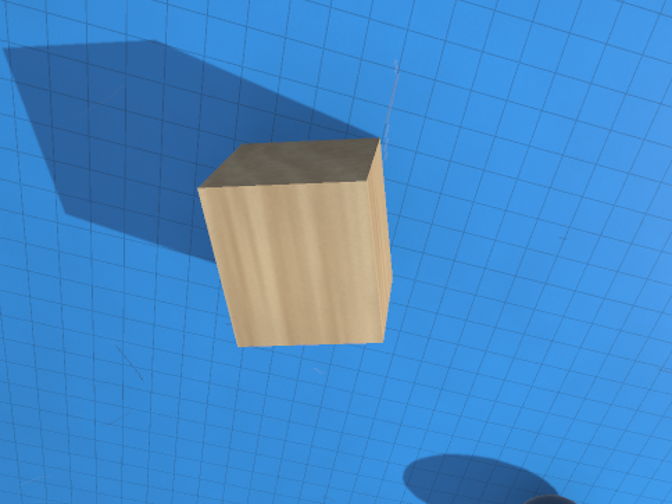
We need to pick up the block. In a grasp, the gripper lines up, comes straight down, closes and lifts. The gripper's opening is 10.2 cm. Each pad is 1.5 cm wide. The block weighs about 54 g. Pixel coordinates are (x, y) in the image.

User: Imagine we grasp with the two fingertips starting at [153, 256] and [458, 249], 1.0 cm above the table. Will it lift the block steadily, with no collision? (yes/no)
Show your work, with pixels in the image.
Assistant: Way in: clear.
The fingers overlap it by 3.0 cm from their tips.
Width at the pads: 4.4 cm
Once gripped, the pads press on it head-on.
Weight: about 54 g
Center of mass: [310, 240], 0.9 cm horizontally from the middle of where it's gripped
The pads can hold that.
Answer: yes
